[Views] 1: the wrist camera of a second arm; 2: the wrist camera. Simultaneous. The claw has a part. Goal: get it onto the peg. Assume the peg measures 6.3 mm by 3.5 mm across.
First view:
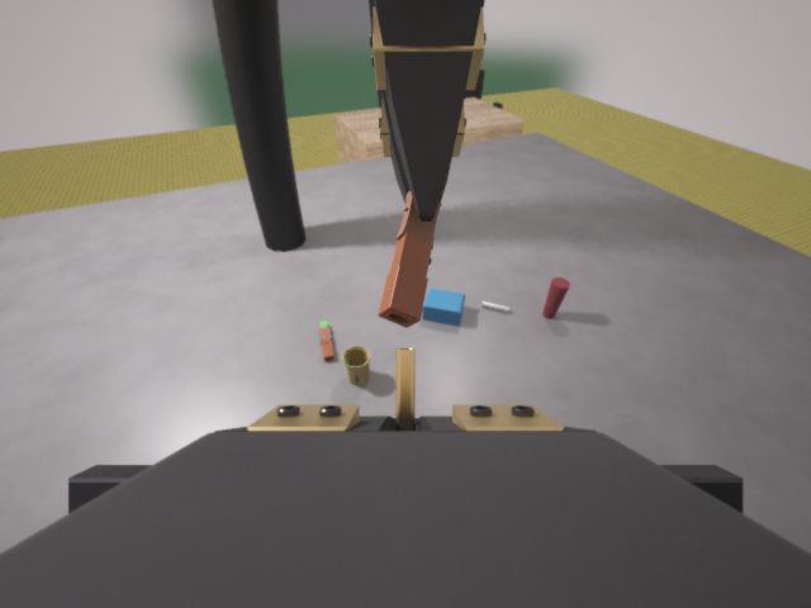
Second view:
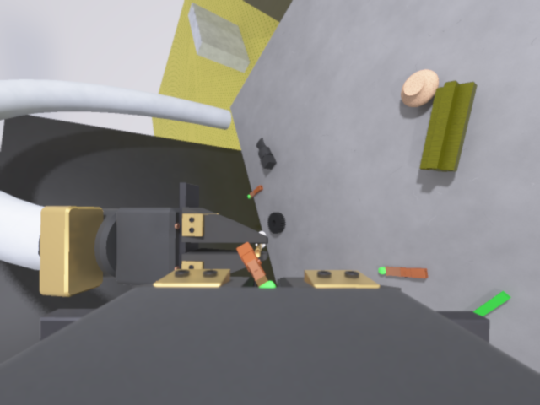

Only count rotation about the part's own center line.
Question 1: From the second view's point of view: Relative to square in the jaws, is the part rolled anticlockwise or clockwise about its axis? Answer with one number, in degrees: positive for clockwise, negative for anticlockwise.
-27
